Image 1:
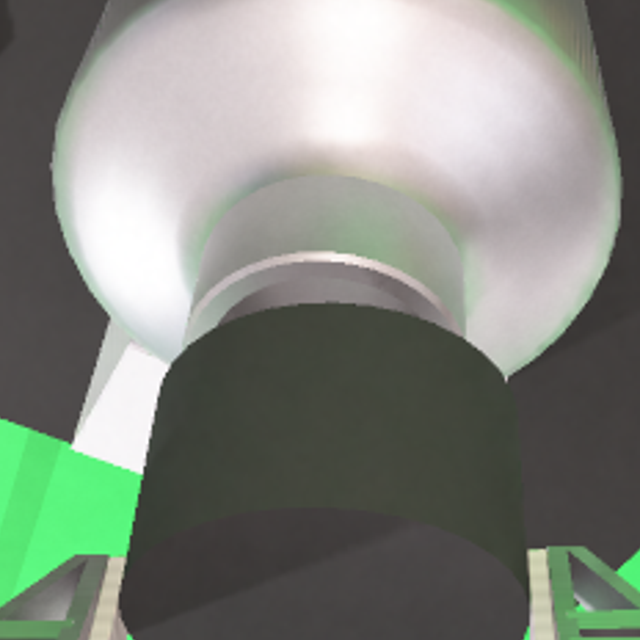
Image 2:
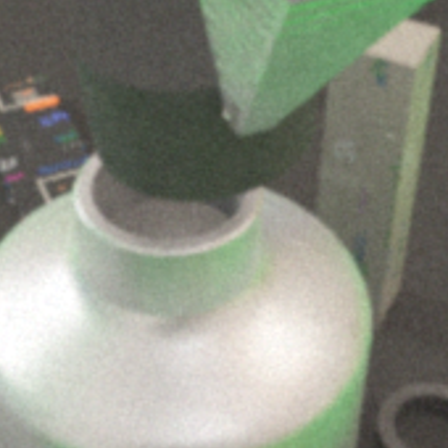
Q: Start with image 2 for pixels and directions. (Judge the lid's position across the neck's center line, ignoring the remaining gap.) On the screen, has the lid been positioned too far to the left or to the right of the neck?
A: It has been positioned too far to the right.
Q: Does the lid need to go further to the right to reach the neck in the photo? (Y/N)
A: N
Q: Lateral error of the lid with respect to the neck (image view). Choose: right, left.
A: Right
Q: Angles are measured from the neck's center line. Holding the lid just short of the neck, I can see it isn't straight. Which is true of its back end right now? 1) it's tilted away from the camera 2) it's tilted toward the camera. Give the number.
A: 2
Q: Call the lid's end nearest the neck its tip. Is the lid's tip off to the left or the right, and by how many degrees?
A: The right, 6.6°
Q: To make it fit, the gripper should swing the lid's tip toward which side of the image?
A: Left
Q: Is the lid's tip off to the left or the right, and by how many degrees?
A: The right, 6.6°
